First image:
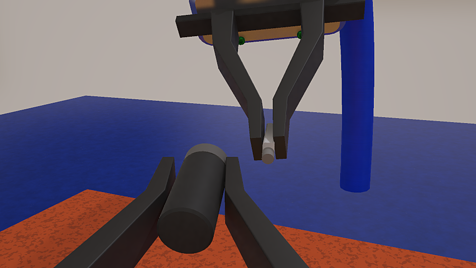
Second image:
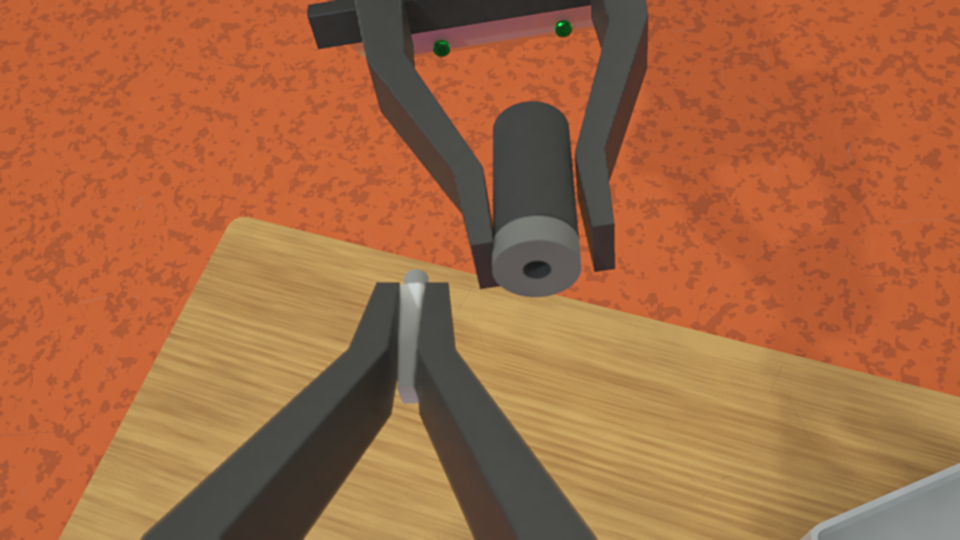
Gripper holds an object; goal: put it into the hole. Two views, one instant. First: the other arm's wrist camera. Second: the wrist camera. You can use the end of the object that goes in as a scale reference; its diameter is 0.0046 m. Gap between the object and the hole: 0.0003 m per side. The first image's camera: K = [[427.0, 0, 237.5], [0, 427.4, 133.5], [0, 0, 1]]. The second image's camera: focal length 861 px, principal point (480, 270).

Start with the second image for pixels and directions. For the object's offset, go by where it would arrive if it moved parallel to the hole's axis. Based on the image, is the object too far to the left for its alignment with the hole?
Yes

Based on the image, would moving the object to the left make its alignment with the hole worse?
Yes

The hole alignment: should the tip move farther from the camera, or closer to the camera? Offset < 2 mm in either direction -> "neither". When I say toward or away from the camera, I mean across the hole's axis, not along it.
neither

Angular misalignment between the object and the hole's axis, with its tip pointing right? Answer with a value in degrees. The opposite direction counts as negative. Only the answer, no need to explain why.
0
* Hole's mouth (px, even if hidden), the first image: (206, 163)
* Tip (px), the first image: (267, 159)
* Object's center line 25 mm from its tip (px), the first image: (269, 129)
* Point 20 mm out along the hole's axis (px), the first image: (214, 139)
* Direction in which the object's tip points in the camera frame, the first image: [-0.10, 0.44, -0.89]
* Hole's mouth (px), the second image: (536, 269)
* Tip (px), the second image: (416, 276)
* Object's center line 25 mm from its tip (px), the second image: (408, 390)
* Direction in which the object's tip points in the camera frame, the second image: [0.01, -0.77, 0.64]
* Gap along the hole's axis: 1.4 mm
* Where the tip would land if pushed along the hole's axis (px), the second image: (417, 271)
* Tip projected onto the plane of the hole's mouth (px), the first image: (267, 160)
